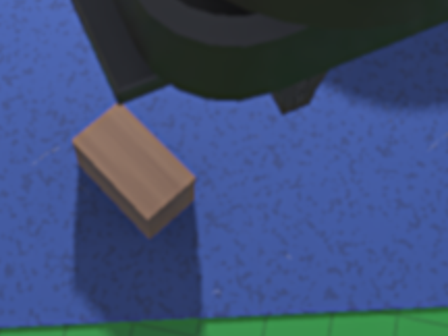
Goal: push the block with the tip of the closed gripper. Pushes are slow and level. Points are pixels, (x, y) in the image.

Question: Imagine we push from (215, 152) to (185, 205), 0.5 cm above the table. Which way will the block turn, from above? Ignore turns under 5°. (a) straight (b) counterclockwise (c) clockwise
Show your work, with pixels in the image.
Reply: In the image, it goes mostly down.
The center of mass is at (134, 170). Projected to the push's height, it's at (135, 176).
The push's line passes right of the center of mass.
Pushing down, right of the center of mass, turns it clockwise.
Answer: c
